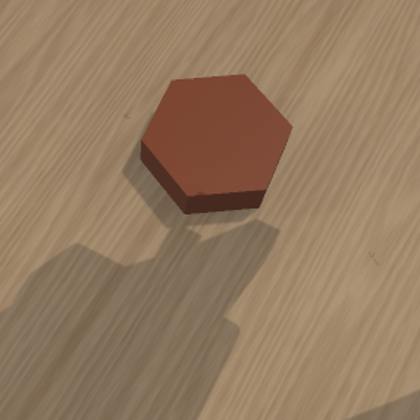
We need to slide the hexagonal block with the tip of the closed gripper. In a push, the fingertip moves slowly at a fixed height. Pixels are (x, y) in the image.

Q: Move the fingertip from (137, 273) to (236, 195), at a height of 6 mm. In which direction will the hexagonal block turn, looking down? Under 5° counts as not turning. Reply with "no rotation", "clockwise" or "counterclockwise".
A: counterclockwise

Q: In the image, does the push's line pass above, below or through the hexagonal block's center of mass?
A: Below it

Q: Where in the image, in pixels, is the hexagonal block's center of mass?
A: (215, 143)

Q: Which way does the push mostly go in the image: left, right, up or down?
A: right
